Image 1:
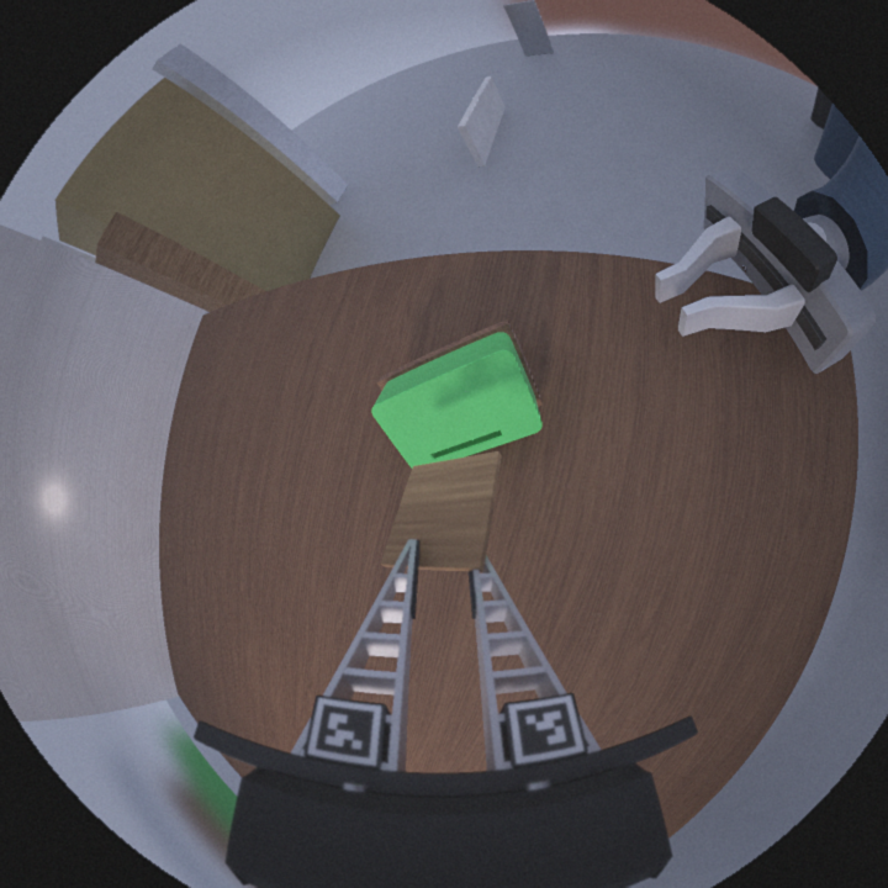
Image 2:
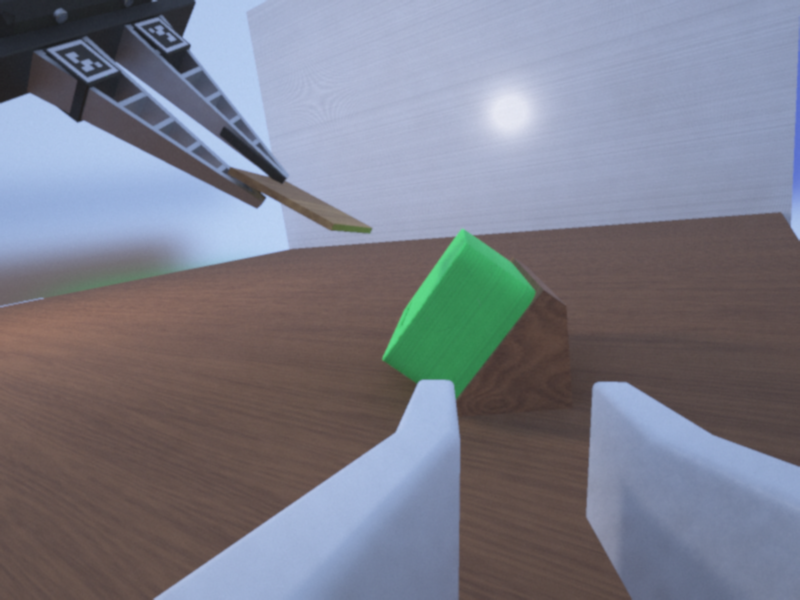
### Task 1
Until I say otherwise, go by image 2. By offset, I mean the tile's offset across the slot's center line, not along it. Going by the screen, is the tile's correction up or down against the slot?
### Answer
The correction is down on the screen.
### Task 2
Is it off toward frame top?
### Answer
Yes
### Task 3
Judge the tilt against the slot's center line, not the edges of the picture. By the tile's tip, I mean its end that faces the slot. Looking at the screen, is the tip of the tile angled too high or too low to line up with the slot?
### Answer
Too high
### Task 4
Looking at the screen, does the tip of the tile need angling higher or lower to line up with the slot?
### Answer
Lower
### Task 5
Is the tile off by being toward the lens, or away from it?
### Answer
Toward the lens, 11.5 mm.
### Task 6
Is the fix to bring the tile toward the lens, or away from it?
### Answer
Away from the lens, 11.5 mm.
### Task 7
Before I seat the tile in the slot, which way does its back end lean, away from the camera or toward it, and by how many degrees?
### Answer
Away from the camera, by 13.1 degrees.
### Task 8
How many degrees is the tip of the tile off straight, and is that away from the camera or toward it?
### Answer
13.1°, toward the camera
